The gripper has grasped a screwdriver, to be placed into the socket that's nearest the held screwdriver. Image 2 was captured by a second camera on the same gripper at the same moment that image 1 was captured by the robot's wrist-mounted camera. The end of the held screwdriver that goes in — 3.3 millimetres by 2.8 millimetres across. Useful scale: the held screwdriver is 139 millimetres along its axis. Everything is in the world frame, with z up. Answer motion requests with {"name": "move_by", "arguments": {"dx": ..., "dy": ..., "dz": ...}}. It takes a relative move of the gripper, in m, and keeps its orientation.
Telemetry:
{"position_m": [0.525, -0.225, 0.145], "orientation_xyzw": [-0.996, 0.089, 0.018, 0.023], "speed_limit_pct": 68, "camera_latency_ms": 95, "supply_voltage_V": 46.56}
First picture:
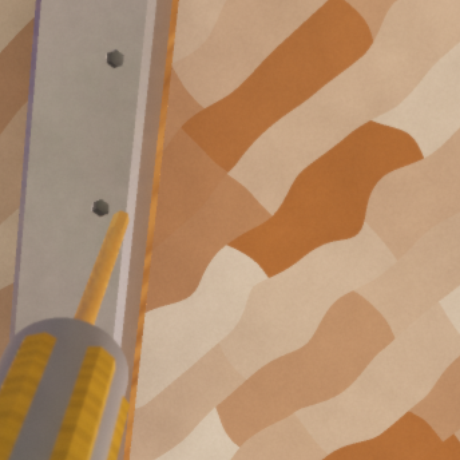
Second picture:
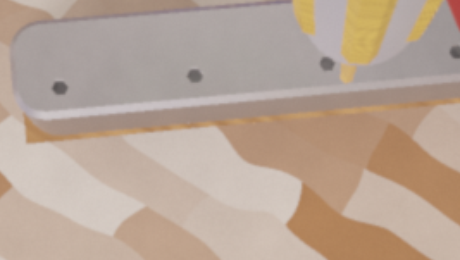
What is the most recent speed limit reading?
68%
